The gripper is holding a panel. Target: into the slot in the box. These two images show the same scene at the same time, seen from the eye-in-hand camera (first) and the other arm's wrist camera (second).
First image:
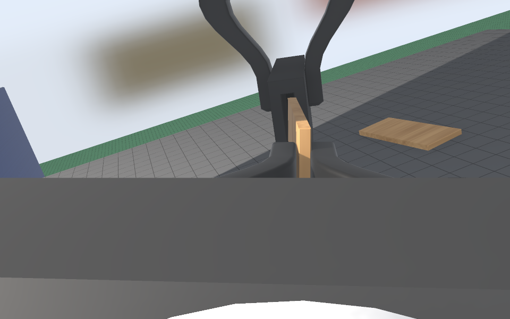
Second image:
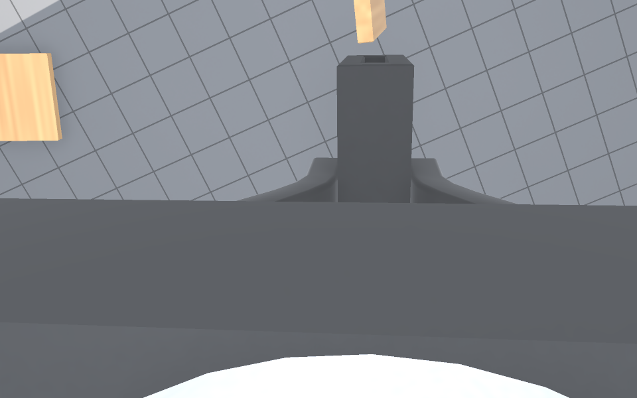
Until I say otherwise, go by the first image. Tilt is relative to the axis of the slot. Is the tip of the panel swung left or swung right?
It's swung left.
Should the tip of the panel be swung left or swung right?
It should be swung right.
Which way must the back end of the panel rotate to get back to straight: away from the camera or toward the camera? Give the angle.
Away from the camera, 6°
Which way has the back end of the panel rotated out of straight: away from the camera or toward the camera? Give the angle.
Toward the camera, 6°
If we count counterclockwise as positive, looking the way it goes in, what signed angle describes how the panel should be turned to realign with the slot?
7°
